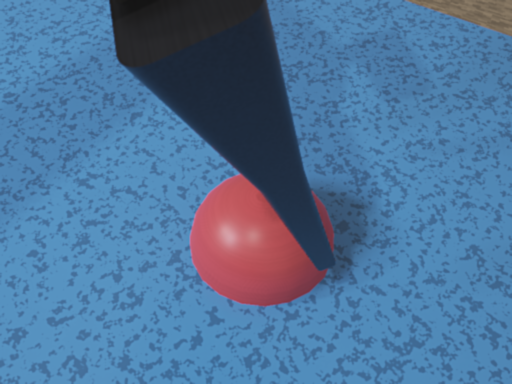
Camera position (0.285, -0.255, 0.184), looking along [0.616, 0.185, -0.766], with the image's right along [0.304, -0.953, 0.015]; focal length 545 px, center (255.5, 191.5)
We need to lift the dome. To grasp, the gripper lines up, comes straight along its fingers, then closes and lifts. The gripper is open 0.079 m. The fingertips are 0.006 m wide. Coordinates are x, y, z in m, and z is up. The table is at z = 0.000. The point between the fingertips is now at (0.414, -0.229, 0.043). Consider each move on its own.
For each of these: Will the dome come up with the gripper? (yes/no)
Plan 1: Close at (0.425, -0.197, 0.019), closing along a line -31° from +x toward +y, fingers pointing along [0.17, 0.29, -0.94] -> no
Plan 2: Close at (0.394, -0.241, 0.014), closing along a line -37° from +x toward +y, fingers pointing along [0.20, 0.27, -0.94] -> no
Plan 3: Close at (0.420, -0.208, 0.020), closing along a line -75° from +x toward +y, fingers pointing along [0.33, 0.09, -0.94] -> no
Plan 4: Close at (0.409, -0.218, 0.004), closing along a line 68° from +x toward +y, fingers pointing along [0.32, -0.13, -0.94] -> yes
